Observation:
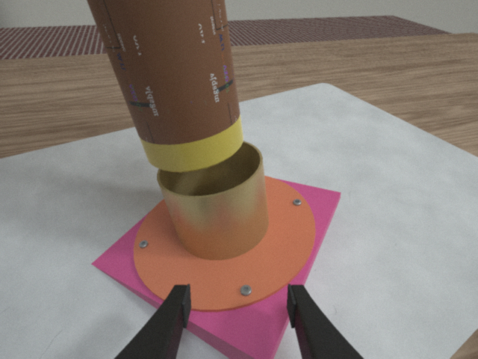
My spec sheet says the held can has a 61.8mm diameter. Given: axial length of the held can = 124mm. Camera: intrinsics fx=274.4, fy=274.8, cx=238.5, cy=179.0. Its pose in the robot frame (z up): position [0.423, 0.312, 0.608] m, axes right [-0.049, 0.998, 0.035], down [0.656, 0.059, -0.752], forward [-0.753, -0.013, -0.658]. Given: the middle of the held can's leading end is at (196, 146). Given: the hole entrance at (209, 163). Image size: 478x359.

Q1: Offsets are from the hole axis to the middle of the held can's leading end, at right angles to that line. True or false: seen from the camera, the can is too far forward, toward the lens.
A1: False
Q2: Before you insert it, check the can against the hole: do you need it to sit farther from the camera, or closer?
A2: Closer
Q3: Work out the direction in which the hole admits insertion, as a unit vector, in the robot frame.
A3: [0.09, 0.17, -0.98]
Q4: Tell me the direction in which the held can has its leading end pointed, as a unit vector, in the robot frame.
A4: [0.09, 0.17, -0.98]
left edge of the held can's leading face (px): (151, 156)
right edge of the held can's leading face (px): (239, 136)
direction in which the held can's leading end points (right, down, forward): [0.13, 0.81, 0.58]
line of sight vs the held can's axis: 63.2°
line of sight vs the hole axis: 59.2°
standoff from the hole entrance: 13 mm
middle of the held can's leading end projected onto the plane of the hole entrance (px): (200, 163)
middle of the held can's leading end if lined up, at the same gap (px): (205, 146)
